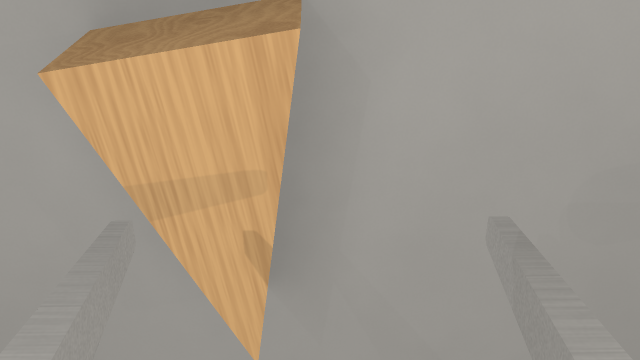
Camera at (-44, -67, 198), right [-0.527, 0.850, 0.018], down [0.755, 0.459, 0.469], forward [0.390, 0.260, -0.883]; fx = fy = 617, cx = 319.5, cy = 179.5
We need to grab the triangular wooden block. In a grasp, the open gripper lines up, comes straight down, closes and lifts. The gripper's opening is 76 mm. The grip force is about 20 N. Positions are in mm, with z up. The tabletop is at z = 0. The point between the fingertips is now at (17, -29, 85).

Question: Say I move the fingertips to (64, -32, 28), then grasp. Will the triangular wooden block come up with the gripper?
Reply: Yes.

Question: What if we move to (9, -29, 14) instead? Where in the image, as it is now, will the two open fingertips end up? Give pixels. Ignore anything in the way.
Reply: (202, 87) and (445, 86)

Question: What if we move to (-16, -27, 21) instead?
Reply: (246, 28) and (510, 27)

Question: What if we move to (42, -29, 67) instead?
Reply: (111, 263) and (407, 259)
